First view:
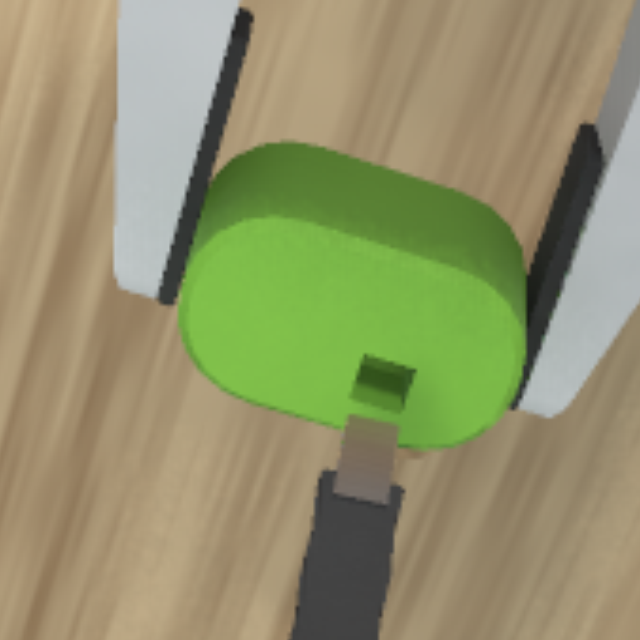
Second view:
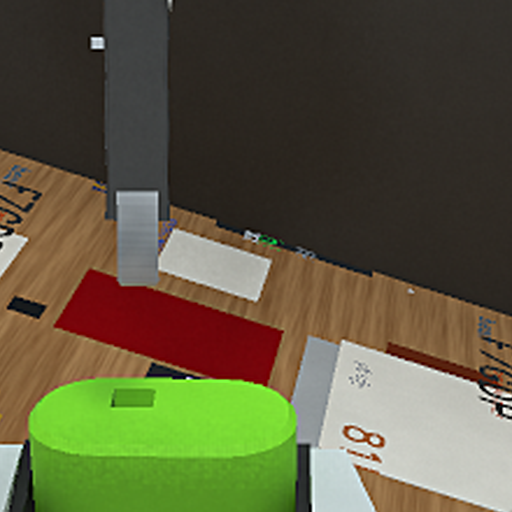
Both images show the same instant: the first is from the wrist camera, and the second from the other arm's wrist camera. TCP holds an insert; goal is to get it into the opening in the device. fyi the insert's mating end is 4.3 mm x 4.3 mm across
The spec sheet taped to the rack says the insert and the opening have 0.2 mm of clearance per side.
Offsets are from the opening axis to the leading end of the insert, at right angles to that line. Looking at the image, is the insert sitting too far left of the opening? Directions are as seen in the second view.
No

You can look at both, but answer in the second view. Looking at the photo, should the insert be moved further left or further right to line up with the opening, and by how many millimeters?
Further left, 1.0 mm

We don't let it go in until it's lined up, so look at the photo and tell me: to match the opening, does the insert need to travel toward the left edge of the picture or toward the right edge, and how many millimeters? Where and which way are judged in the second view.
Toward the left edge, 1.0 mm

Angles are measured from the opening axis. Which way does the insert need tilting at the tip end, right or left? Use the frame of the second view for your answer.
Right

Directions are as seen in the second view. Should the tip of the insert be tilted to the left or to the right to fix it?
The tip should be tilted to the right.

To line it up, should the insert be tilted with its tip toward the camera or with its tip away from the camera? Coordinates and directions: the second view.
Tilt it 11.8° with its tip away from the camera.

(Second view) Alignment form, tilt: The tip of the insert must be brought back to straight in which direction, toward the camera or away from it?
The tip must be brought back 11.8° away from the camera.

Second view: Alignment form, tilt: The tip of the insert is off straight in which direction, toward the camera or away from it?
The tip is off straight by 11.8° toward the camera.

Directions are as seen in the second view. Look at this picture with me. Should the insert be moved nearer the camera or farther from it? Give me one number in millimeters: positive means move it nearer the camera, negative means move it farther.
-3.8 mm

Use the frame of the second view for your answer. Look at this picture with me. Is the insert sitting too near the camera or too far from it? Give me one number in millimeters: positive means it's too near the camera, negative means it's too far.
+3.8 mm
